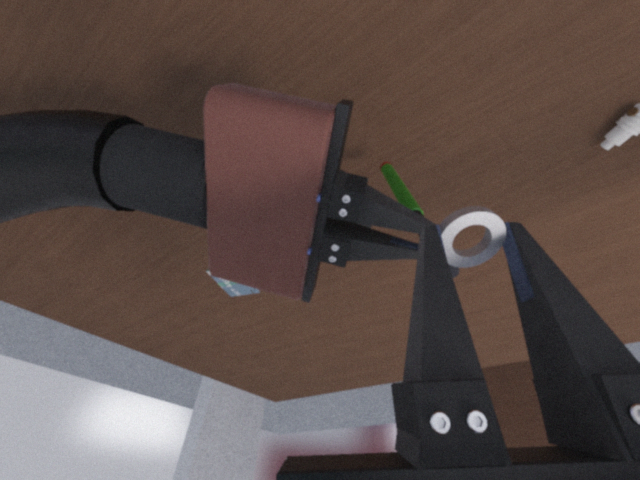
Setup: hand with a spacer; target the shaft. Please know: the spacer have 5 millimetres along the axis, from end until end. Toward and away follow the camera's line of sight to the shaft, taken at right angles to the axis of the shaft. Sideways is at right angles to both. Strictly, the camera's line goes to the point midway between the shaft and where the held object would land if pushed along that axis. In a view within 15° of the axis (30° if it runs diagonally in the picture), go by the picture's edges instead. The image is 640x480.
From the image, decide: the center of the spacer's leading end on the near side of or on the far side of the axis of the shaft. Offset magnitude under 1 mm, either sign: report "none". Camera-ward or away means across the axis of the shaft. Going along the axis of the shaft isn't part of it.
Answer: near side
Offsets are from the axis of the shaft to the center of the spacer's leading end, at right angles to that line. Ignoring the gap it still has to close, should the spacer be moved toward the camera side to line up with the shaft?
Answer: No
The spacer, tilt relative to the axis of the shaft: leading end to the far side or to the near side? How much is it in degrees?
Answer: 0 deg
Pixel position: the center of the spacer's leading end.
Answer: [466, 234]
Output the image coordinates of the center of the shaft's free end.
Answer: [450, 272]
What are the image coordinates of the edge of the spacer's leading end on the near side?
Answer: [452, 212]
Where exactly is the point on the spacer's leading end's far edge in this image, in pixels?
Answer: [478, 254]
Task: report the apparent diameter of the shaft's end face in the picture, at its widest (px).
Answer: 19
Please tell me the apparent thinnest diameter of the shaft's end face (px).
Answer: 13
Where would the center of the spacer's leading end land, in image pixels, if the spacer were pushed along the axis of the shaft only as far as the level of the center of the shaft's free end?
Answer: [437, 200]
